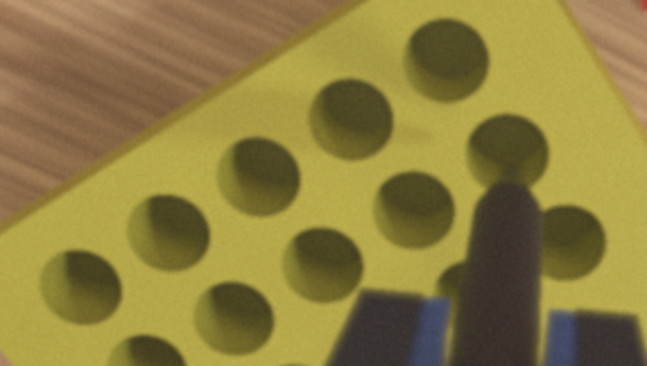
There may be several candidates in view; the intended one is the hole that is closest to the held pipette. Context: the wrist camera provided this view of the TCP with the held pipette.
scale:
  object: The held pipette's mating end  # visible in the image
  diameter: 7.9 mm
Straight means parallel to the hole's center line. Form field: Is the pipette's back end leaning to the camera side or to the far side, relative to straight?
The back end leans 2° to the far side.
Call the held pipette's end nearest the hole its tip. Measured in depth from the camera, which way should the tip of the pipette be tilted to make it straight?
Away from the camera
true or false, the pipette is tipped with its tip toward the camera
true
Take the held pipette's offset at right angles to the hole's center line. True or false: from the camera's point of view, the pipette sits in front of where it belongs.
True
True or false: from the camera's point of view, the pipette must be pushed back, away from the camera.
True
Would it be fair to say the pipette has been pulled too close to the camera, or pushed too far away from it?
pulled
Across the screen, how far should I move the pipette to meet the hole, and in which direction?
1 mm to the left
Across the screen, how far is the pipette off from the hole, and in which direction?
1 mm to the right
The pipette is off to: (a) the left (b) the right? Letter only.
b
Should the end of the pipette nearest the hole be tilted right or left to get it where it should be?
left
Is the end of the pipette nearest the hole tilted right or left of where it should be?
right
